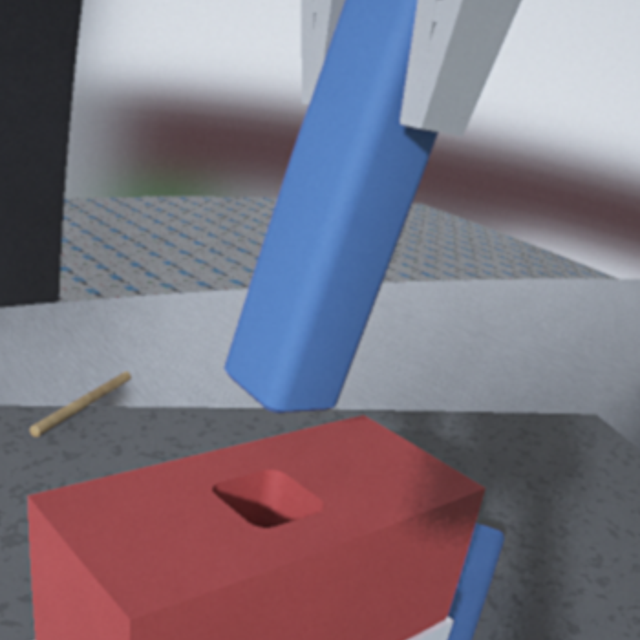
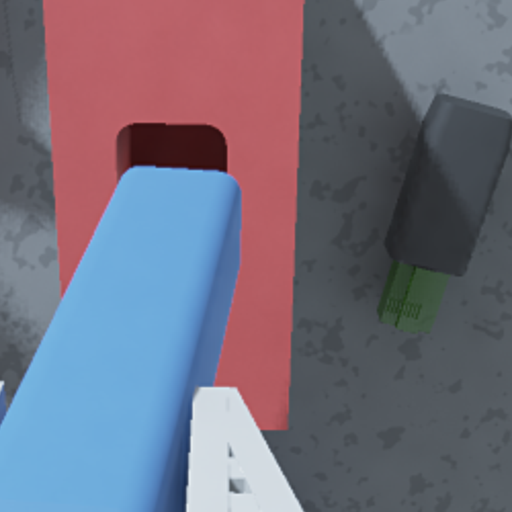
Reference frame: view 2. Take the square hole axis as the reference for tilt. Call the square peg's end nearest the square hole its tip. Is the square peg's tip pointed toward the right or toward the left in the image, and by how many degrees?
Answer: Toward the right, 6.5°
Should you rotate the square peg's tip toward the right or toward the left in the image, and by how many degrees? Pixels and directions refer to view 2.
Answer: Toward the left, 6.5°
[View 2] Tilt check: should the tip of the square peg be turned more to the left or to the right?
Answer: left
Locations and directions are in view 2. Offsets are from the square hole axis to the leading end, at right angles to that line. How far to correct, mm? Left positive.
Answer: 2.2 mm
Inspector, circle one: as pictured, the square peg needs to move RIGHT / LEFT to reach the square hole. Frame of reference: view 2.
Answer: Left
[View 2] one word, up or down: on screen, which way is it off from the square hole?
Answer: down
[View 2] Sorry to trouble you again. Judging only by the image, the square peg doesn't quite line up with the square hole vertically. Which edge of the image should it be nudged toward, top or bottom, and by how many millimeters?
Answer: Top, 0.8 mm
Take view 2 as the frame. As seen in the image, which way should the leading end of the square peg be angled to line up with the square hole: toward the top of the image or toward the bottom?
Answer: bottom
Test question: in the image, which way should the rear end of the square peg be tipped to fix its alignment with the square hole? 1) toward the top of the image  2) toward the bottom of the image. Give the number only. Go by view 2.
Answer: 1
